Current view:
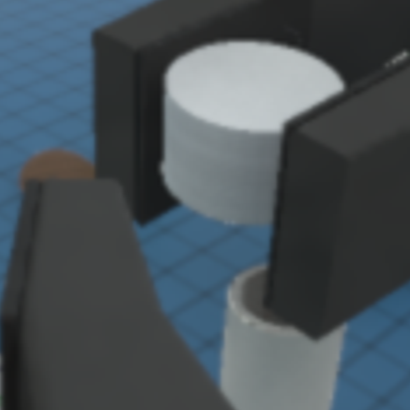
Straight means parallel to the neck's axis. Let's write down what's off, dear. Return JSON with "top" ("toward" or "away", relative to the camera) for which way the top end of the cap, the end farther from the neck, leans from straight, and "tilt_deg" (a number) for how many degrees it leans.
{"top": "toward", "tilt_deg": 4}
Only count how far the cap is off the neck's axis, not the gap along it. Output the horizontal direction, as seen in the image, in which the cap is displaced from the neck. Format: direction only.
left
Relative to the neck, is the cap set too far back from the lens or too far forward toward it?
Too far back from the lens, 4.4 mm.
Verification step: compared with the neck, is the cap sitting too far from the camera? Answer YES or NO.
YES
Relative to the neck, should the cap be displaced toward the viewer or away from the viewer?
Toward the viewer
